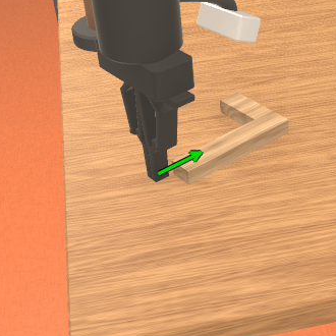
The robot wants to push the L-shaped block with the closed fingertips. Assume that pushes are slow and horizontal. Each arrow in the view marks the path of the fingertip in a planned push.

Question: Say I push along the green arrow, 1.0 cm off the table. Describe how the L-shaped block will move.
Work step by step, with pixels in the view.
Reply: The push goes from (159, 173) to (200, 152).
In the view, it goes mostly right.
The center of mass is at (237, 134).
The push's line passes through the center of mass.
Pushing right, through the center of mass, slides it with almost no turn.
Answer: It slides along with almost no turn.
